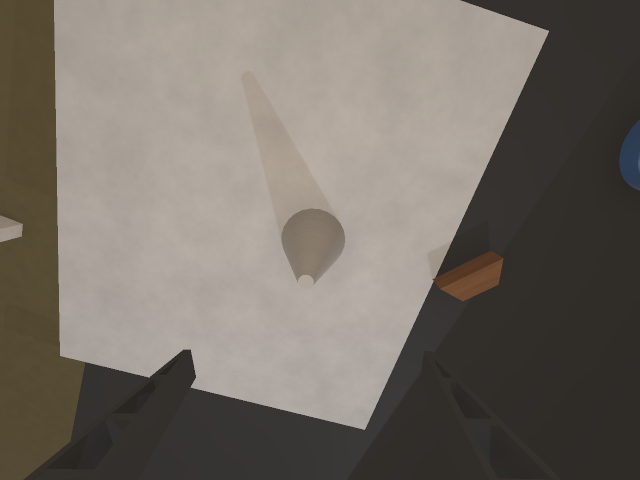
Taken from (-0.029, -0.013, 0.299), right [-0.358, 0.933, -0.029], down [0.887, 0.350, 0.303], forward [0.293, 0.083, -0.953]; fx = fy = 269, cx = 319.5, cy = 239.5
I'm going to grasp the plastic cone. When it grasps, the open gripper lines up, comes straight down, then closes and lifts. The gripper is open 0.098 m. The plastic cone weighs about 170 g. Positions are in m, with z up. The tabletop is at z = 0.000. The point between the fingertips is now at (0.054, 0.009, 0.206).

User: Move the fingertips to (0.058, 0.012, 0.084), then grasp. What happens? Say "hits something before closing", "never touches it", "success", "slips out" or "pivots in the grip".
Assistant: success
